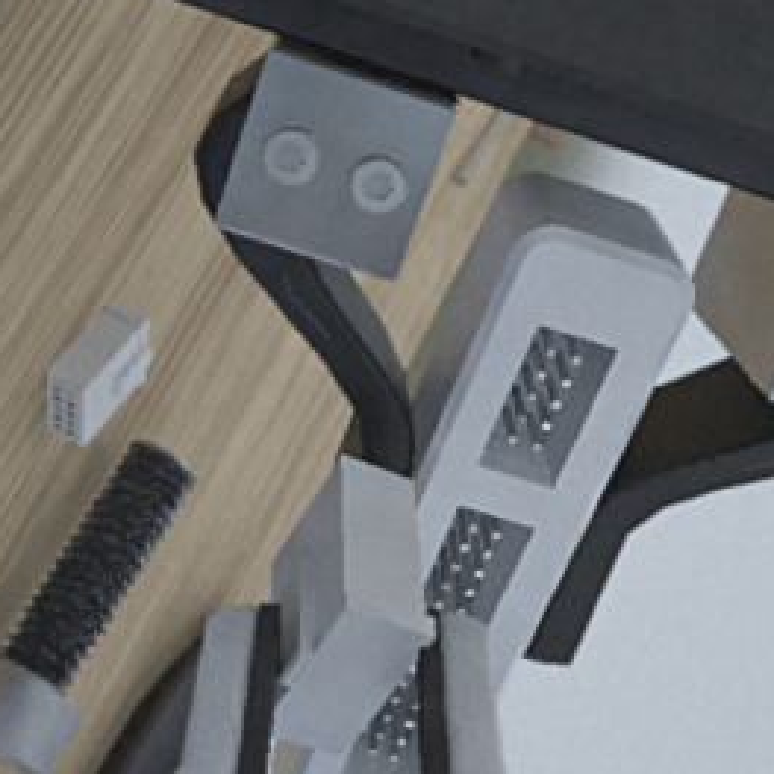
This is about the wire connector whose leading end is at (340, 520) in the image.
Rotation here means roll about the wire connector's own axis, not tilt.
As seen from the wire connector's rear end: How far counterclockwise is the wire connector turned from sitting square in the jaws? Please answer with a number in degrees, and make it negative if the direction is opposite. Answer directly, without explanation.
-25
